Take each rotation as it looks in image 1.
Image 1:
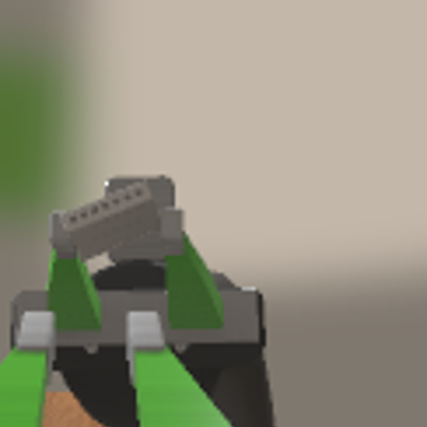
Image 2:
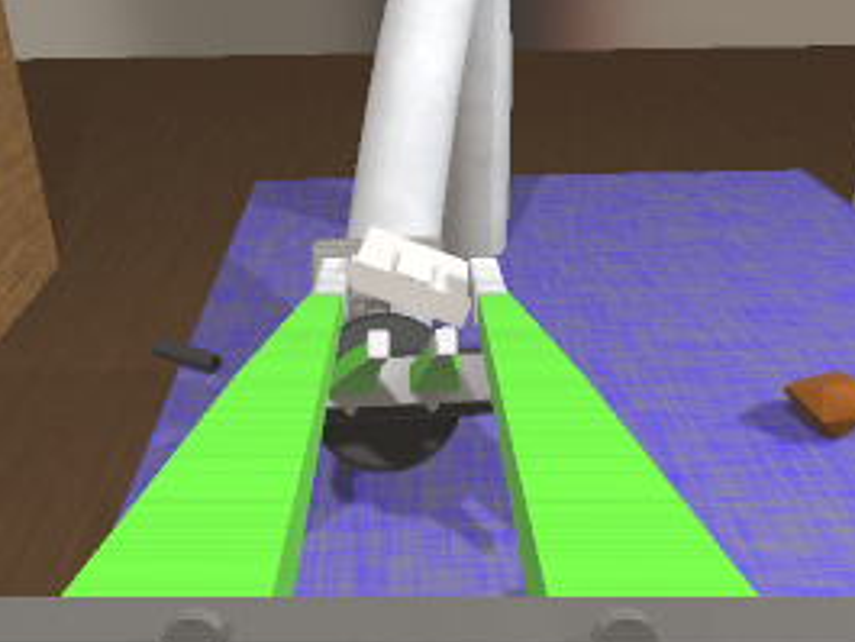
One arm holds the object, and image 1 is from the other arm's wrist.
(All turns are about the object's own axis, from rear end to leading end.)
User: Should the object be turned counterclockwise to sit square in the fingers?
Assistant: No
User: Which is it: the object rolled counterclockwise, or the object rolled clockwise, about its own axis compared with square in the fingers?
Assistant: Counterclockwise
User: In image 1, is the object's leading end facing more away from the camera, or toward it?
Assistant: Toward
